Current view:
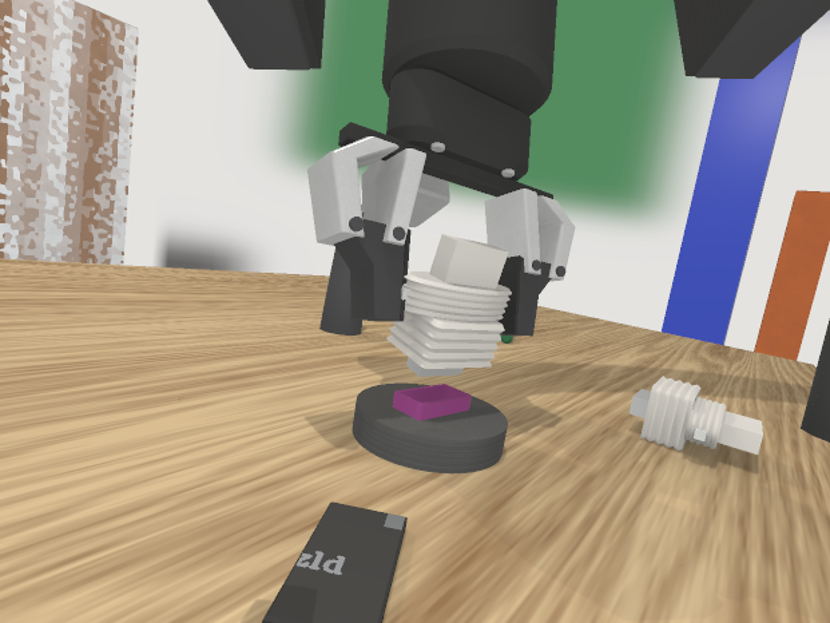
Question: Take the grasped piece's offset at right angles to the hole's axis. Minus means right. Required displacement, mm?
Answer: -2 mm
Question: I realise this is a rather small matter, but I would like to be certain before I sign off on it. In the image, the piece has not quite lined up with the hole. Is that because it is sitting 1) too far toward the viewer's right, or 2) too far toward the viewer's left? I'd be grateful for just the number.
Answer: 2
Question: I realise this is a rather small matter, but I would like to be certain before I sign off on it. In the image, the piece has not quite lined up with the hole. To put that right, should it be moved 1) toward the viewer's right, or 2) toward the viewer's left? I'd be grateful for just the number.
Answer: 1
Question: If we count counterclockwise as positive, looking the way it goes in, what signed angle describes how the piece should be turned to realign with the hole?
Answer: 5.1°
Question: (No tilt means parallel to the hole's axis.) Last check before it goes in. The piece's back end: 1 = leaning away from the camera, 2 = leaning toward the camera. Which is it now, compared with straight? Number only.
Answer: 2
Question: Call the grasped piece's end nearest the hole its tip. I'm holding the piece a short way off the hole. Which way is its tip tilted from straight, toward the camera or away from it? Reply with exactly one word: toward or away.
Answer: away
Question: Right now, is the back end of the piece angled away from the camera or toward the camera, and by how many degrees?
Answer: Toward the camera, 7.0 degrees
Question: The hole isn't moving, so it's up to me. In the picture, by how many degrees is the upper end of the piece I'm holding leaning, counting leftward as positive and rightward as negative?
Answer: -8.6°
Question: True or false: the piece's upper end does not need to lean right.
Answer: true
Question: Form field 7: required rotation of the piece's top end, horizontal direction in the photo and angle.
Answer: Left, 8.6°
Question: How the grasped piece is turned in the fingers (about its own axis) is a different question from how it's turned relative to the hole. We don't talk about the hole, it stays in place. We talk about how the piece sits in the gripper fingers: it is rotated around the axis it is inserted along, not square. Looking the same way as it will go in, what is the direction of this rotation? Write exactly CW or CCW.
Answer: CCW
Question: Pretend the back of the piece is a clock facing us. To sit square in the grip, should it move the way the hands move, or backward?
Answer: It should move the way the hands move, 8.3°.
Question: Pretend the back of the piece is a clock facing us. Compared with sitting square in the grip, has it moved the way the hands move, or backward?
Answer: It has moved backward, 8.3°.
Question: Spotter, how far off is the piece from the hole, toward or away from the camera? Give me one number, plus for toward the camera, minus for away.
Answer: -6 mm
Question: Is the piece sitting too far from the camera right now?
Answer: Yes
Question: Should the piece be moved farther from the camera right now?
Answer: No
